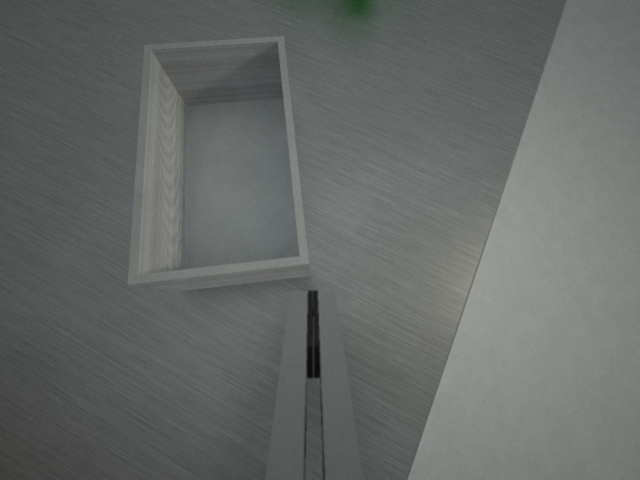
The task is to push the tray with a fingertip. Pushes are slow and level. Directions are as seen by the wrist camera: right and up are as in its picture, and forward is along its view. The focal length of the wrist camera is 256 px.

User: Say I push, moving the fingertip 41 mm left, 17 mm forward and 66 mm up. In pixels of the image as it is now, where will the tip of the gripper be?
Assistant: [235, 170]

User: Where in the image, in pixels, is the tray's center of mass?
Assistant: [233, 170]

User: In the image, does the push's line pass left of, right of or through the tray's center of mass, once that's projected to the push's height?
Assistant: Through it

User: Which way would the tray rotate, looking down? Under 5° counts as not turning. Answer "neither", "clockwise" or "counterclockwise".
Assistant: neither

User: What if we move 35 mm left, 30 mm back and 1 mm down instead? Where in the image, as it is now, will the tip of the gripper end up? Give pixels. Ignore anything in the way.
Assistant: [206, 331]

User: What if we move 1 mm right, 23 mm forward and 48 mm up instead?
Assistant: [316, 206]

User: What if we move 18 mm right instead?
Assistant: [351, 304]

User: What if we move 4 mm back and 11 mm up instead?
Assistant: [312, 282]

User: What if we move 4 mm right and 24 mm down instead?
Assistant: [321, 356]
